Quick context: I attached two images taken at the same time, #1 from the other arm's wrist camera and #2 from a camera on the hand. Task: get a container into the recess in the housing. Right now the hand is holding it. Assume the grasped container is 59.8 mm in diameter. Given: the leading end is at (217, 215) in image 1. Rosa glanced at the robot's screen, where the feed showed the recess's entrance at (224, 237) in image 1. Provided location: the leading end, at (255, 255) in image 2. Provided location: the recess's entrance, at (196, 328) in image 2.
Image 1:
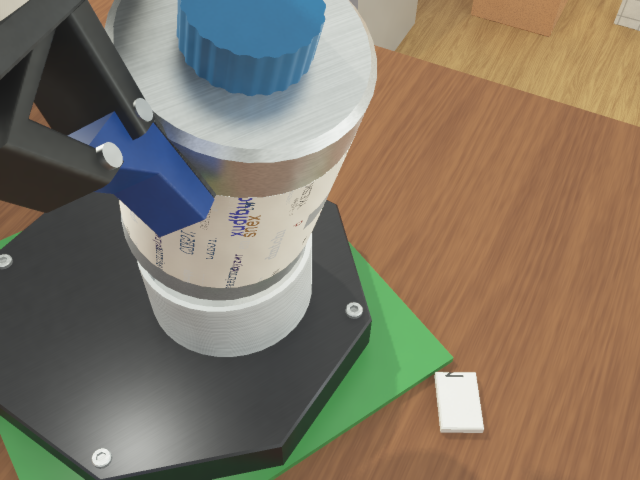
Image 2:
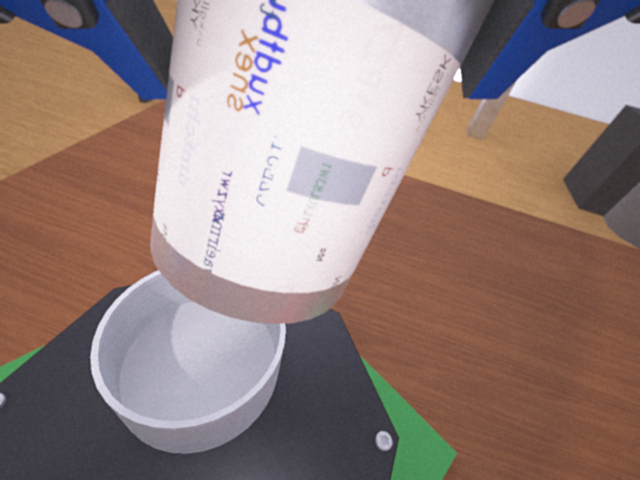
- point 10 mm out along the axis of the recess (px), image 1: (221, 220)
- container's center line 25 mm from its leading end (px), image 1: (224, 176)
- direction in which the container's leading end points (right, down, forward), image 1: [-0.21, 0.42, 0.88]
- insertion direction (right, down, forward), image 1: [-0.01, 0.62, 0.78]
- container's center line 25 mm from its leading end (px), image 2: (277, 186)
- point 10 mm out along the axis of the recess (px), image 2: (193, 313)
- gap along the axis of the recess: 37 mm
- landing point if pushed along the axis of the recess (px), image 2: (252, 317)
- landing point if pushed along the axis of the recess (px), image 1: (228, 281)
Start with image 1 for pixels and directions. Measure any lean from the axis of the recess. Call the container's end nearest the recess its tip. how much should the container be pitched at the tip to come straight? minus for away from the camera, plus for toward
+15°
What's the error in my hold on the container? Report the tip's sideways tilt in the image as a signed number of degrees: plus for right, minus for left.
-8°
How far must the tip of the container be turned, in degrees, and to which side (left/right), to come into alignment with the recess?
8 degrees, right
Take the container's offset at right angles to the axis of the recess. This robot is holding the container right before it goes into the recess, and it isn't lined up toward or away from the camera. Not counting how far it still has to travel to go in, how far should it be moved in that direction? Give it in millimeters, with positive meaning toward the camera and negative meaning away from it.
-21 mm
